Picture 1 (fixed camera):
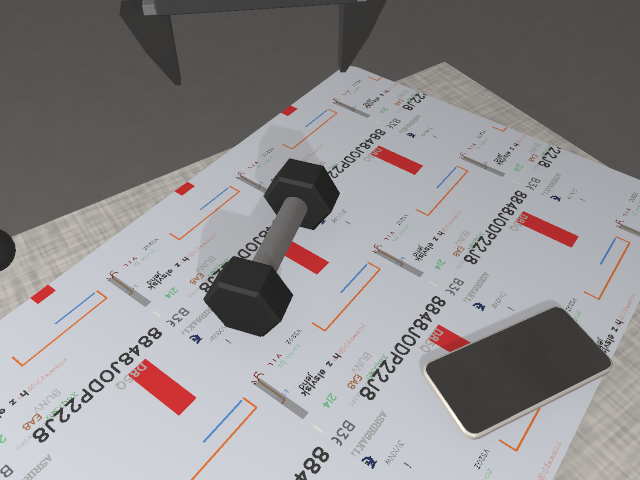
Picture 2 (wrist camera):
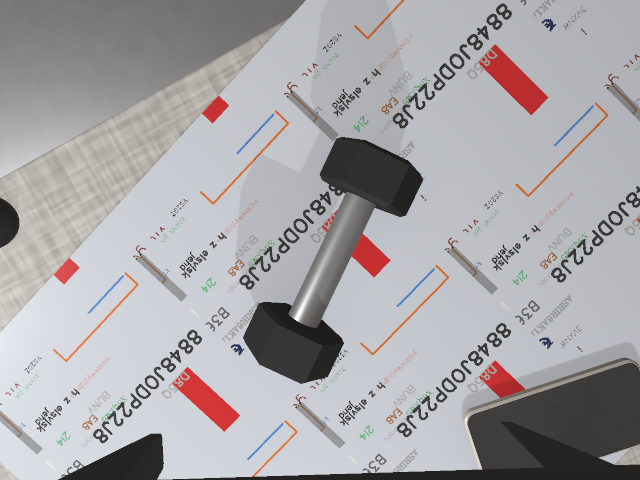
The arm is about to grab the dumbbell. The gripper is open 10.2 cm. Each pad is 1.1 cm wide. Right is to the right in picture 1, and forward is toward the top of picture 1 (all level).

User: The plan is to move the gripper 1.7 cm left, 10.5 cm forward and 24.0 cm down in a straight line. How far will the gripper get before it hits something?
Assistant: About 18.5 cm
